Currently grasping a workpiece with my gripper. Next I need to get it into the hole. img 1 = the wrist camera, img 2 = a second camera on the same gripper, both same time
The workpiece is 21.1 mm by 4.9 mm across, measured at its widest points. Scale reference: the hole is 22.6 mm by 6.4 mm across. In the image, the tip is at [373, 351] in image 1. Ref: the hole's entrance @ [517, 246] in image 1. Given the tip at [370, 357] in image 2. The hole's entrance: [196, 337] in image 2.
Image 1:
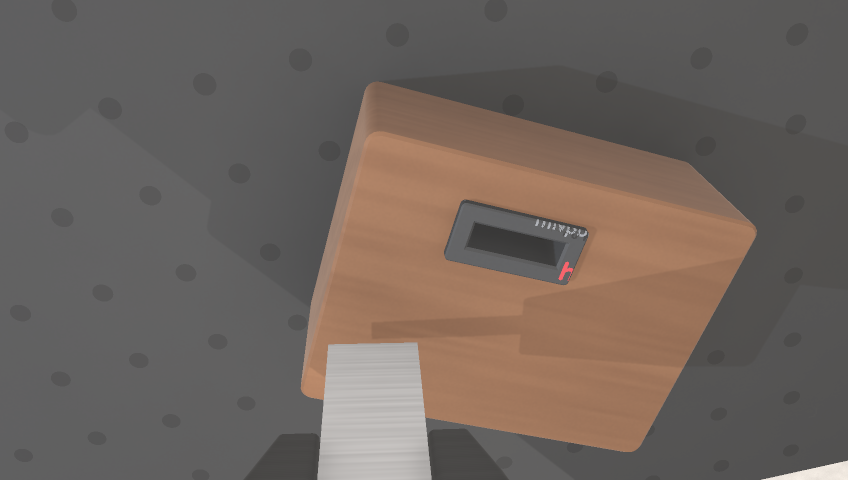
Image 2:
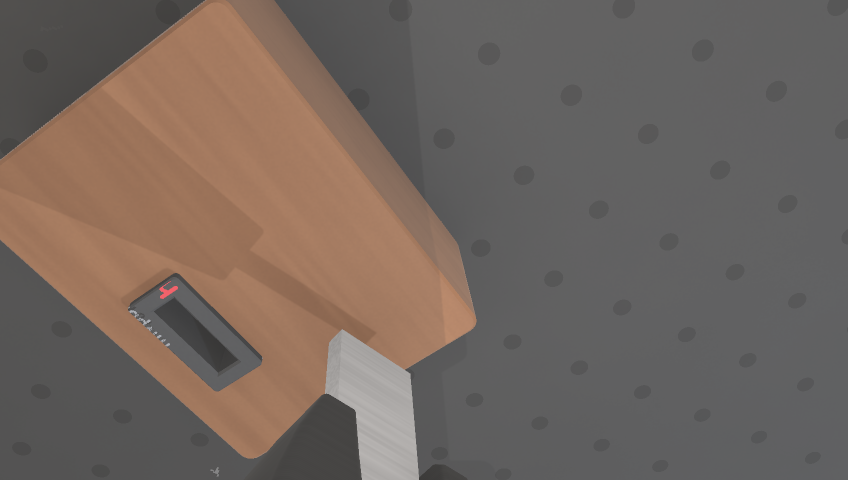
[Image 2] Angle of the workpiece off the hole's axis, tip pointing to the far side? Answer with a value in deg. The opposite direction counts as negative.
0
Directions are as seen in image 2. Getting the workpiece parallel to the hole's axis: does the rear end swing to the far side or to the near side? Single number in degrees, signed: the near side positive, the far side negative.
0
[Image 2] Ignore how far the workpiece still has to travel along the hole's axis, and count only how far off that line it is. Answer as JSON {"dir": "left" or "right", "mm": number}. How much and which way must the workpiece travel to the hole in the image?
{"dir": "left", "mm": 41.6}
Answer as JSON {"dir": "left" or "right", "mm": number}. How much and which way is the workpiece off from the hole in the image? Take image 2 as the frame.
{"dir": "right", "mm": 41.6}
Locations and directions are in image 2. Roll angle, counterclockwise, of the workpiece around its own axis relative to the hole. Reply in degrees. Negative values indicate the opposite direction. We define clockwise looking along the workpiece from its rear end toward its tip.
15
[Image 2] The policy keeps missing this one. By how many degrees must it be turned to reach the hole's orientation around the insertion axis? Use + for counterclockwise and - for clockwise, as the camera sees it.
-15°
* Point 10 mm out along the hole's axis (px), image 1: [525, 267]
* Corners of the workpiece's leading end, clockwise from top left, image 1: [328, 343], [417, 341], [416, 358], [329, 360]
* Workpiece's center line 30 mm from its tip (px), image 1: [374, 440]
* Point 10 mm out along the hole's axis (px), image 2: [187, 362]
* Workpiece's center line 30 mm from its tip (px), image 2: [370, 447]
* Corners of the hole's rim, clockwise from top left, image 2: [152, 312], [173, 299], [237, 361], [217, 374]
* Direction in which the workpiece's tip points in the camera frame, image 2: [-0.07, -0.46, 0.88]
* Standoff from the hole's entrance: 6.1 mm
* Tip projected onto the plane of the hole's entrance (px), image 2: [370, 343]
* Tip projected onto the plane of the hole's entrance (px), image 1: [372, 336]
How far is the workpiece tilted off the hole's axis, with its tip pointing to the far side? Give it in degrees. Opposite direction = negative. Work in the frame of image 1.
0
